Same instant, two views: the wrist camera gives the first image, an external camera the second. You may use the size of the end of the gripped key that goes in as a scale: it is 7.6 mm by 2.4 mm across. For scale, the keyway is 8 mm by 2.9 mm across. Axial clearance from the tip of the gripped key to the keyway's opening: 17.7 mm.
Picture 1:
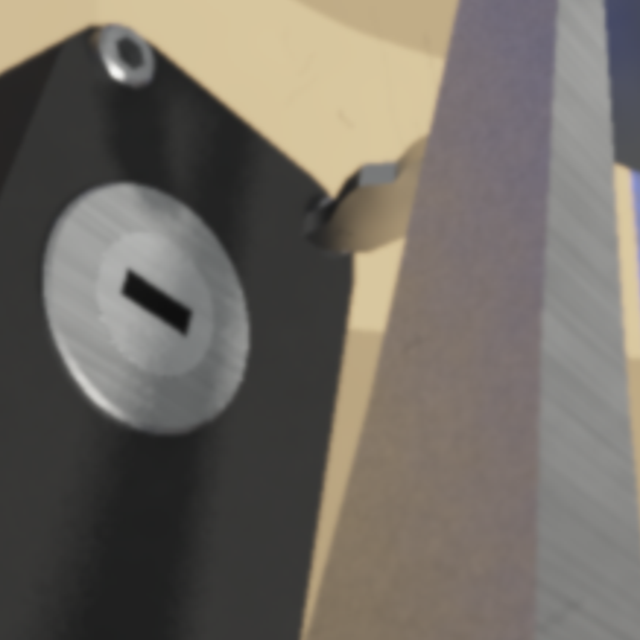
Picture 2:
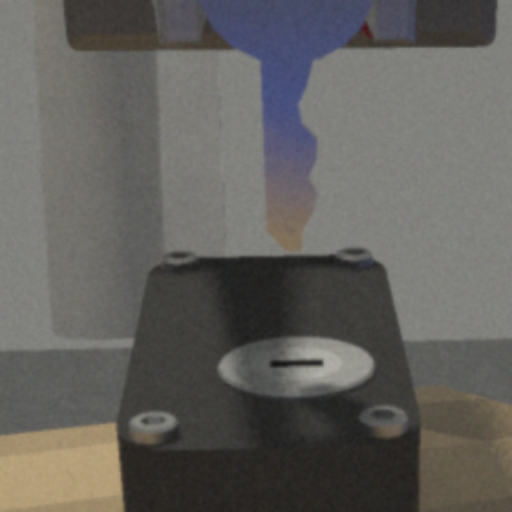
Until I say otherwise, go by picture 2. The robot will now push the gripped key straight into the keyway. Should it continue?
Yes. It's lined up and straight, so push it straight in.
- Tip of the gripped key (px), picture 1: [313, 232]
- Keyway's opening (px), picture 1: [157, 303]
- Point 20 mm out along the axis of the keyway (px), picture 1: [334, 223]
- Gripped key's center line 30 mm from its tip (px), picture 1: [609, 99]
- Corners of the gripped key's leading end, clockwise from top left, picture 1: [306, 214], [324, 227], [320, 249], [302, 236]
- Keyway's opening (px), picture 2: [296, 363]
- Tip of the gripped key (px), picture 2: [293, 248]
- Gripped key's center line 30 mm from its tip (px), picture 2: [287, 31]
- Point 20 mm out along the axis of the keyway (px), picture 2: [293, 232]
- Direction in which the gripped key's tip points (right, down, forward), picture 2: [0.00, 0.88, 0.47]
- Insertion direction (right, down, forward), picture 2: [0.00, 0.88, 0.48]
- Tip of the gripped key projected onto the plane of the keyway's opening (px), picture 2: [296, 363]
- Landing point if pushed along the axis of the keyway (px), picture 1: [157, 302]
